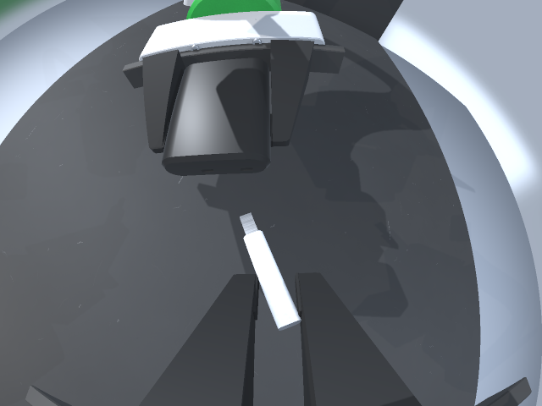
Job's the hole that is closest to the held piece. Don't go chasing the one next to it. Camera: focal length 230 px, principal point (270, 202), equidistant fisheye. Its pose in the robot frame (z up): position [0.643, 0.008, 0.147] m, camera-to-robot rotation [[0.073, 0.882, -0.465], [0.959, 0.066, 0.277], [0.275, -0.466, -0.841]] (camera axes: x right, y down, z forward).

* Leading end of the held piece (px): (245, 215)
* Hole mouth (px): (246, 169)
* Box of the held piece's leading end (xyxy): [239, 212, 251, 219]
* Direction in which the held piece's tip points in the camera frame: [-0.35, -0.69, 0.63]
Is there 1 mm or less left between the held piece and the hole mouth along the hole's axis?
No
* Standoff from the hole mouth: 0.0195 m
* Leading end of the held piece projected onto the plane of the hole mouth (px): (246, 169)
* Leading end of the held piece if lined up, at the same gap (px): (245, 215)
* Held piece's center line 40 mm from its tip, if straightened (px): (245, 321)
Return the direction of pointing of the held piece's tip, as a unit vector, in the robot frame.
[-0.93, -0.20, -0.30]
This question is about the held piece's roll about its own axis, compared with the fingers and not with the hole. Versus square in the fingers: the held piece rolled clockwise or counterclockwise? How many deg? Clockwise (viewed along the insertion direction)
Hard to tell from this view: somewhere between 24.0° clockwise and 14.0° counterclockwise. I'd look again from closer, or from another side.
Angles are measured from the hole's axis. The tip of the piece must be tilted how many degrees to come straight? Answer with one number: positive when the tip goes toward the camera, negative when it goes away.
+27.5°
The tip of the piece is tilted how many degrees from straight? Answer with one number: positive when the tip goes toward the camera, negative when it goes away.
-27.5°
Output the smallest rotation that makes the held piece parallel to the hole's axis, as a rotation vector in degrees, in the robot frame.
[-3, 29, -12]
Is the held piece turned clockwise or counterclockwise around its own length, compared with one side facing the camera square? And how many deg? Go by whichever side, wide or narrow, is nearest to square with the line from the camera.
Hard to tell from this view: somewhere between 35.0° clockwise and 4.0° counterclockwise. I'd look again from closer, or from another side.
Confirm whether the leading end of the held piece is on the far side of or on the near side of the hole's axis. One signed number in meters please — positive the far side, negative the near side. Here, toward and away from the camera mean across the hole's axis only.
0.0000
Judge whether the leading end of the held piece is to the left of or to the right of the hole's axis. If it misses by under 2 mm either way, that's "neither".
neither
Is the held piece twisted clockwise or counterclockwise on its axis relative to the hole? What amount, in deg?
Can't tell exactly from this view: probably between 21.0° clockwise and 18.0° counterclockwise. I'd look again from closer, or from another side.
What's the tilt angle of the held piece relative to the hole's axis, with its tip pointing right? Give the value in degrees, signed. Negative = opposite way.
-16.7
